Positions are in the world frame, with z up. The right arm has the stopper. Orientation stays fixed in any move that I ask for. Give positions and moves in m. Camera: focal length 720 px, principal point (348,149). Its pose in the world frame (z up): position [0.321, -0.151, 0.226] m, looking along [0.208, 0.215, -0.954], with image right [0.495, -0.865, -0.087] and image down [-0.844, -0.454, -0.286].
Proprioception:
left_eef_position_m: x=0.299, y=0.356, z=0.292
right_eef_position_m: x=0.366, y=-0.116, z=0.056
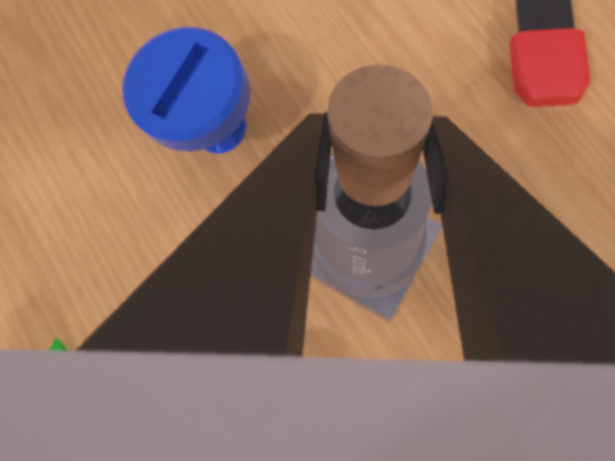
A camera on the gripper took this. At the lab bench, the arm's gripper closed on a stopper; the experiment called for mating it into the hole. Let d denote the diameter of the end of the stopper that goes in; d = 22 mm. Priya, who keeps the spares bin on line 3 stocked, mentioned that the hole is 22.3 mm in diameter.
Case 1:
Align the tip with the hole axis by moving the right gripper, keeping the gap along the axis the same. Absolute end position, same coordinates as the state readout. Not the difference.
x=0.366, y=-0.116, z=0.056
